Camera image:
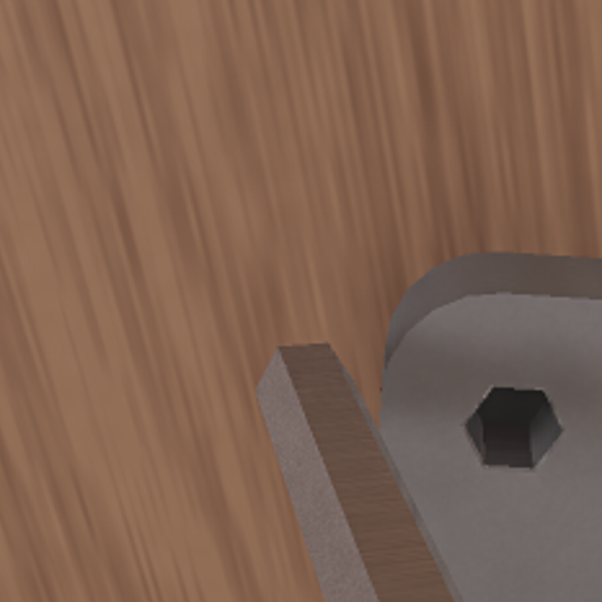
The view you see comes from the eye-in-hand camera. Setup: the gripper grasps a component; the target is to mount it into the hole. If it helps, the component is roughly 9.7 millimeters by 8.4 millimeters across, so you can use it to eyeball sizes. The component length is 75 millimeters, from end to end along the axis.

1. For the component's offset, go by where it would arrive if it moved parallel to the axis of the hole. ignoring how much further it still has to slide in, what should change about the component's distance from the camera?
make it farther
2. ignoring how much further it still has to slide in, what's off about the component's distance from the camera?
it's too close
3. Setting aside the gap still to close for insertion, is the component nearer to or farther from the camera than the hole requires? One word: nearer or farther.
nearer
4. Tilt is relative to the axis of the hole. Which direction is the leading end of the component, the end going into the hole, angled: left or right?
left
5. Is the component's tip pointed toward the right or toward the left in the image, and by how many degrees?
Toward the left, 13°
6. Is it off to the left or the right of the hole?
left
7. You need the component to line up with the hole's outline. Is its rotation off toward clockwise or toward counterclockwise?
It's off toward counterclockwise.
